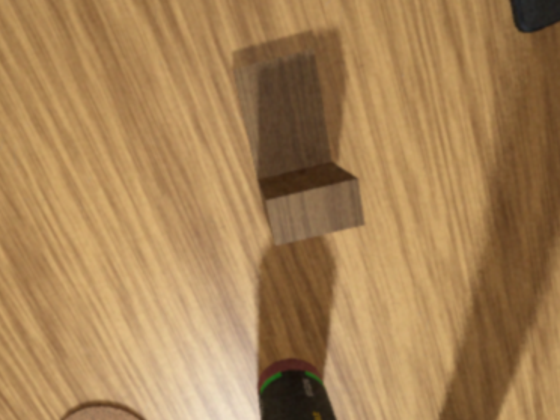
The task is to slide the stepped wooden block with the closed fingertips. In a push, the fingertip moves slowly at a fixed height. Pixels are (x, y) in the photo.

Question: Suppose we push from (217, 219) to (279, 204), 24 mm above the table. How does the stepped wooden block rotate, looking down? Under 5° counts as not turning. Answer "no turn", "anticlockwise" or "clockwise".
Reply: anticlockwise
